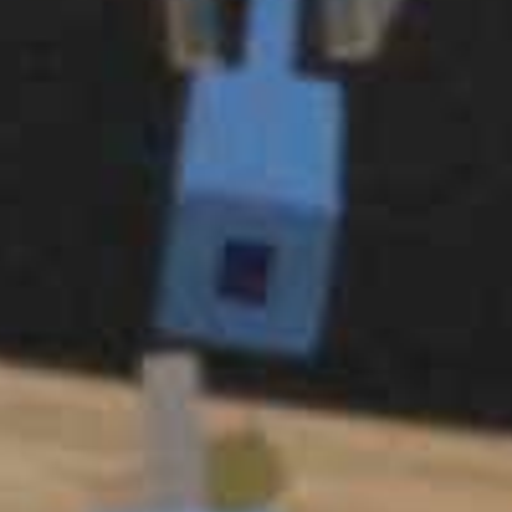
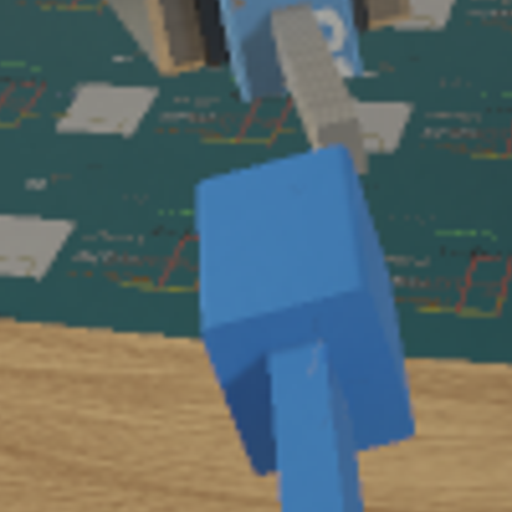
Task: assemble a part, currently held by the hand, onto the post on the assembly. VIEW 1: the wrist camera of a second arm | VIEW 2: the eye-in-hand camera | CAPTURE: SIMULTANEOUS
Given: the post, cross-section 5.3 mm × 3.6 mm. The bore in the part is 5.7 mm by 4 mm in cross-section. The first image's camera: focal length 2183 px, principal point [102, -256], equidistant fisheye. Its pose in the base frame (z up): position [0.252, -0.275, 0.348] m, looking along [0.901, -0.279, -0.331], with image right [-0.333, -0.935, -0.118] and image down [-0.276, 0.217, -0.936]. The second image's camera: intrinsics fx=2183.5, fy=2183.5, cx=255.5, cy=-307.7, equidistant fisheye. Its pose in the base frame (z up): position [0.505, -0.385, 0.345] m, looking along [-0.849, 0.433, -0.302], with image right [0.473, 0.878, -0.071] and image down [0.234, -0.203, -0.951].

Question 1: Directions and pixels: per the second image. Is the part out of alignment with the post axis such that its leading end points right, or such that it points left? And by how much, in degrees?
Right, 7°

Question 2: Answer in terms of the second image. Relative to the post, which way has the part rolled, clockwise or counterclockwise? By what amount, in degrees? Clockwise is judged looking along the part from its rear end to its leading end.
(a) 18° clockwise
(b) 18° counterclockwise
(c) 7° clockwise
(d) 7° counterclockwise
d

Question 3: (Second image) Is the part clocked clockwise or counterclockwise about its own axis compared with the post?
Counterclockwise

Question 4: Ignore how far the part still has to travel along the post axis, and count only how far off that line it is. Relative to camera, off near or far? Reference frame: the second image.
Near

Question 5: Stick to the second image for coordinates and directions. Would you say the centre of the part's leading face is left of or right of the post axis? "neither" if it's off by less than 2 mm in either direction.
Left

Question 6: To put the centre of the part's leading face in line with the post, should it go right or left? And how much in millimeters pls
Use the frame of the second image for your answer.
Right, 6 mm

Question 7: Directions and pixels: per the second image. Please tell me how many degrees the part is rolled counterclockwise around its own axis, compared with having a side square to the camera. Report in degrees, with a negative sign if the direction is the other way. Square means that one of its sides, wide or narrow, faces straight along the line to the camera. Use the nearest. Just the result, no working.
11
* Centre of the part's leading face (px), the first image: [244, 273]
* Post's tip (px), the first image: [169, 388]
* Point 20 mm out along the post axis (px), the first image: [159, 239]
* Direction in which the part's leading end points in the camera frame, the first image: [-0.11, 0.32, -0.94]
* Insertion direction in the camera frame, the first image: [0.01, 0.32, -0.95]
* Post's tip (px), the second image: [342, 149]
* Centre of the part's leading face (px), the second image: [294, 232]
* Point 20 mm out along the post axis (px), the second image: [396, 282]
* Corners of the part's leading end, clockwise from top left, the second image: [194, 180], [346, 139], [392, 282], [245, 321]
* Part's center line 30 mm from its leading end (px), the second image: [320, 483]
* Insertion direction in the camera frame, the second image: [-0.16, -0.30, 0.94]
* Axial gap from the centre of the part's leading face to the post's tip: 12 mm
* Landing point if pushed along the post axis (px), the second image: [266, 152]
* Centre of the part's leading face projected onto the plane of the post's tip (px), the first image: [256, 369]

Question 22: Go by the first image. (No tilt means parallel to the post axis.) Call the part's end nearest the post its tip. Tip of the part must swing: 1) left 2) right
2

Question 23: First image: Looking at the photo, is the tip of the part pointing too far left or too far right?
It's pointing too far left.
